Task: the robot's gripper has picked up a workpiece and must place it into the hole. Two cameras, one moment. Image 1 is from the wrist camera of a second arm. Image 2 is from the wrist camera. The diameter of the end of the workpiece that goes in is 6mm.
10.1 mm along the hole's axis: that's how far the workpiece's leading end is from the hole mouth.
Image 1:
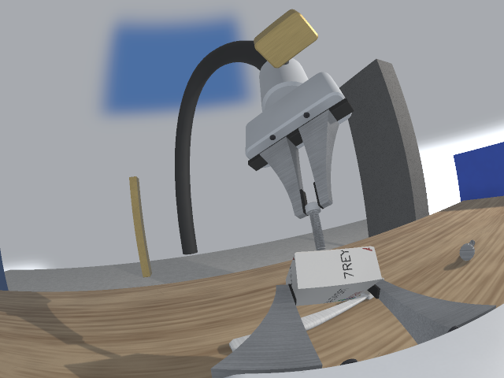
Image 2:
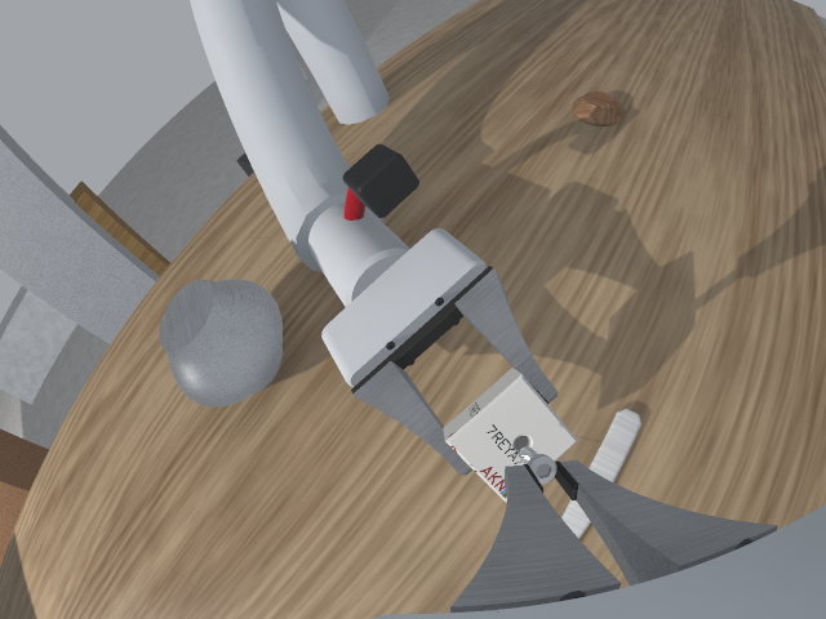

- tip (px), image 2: [525, 453]
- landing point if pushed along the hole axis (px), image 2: [519, 444]
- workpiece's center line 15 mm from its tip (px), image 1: [316, 225]
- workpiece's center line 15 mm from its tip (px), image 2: [534, 462]
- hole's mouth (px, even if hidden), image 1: [321, 266]
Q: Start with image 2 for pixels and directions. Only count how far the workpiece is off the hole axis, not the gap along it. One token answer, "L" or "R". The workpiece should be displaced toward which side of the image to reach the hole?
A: R
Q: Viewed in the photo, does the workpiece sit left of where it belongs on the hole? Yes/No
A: Yes
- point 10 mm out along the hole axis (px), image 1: [318, 250]
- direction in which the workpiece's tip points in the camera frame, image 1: [0.09, 0.87, -0.49]
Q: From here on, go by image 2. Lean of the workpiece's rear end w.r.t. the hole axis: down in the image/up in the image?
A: up
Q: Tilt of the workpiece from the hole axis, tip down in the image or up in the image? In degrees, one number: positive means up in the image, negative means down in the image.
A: -10
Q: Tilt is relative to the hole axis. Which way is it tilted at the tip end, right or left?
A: right
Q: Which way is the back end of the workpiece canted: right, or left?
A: It's canted left.
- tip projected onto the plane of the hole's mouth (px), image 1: [323, 265]
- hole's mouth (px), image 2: [523, 444]
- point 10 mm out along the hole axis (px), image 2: [529, 452]
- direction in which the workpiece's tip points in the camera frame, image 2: [0.08, 0.16, 0.98]
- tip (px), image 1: [320, 249]
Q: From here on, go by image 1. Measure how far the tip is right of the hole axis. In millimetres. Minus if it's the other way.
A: 1.3
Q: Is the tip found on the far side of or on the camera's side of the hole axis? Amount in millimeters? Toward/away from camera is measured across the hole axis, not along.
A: 0.4 mm to the camera's side
